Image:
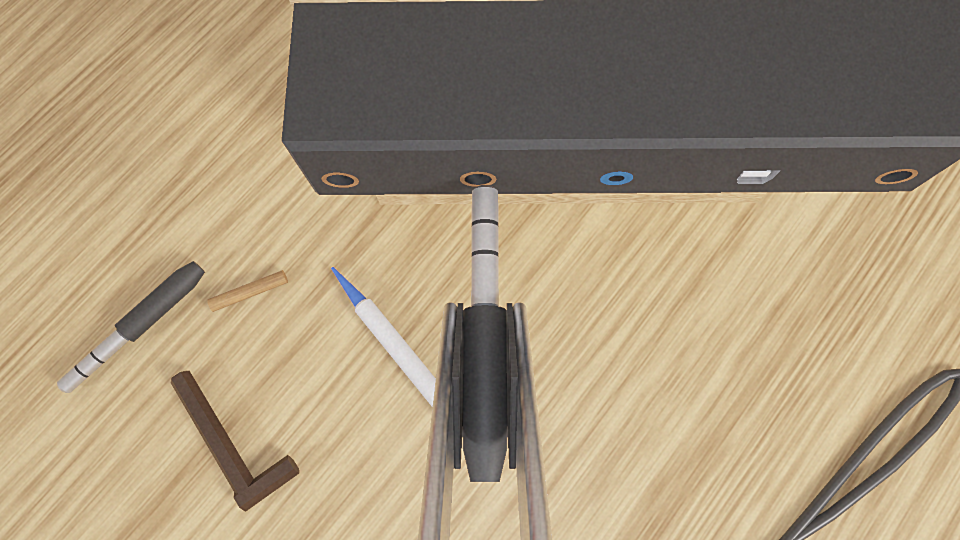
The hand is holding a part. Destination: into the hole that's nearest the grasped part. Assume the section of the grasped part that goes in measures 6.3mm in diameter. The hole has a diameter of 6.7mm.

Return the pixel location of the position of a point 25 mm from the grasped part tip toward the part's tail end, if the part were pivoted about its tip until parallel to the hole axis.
(485, 288)
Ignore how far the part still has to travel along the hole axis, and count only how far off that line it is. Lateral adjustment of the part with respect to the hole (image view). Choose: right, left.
Left
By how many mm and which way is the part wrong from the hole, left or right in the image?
2 mm right
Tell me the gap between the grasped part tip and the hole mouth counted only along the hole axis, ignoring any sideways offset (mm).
3
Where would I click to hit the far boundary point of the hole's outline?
(478, 184)
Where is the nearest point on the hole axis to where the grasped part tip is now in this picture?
(478, 190)
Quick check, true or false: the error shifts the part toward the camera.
True
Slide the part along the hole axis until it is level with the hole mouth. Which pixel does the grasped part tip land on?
(485, 177)
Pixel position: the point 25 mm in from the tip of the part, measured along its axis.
(485, 288)
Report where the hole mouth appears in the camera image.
(478, 179)
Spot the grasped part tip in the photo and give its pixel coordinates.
(485, 188)
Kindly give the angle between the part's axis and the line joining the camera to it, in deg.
67
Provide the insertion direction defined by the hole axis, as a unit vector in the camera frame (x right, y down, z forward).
[0.00, -0.96, 0.28]
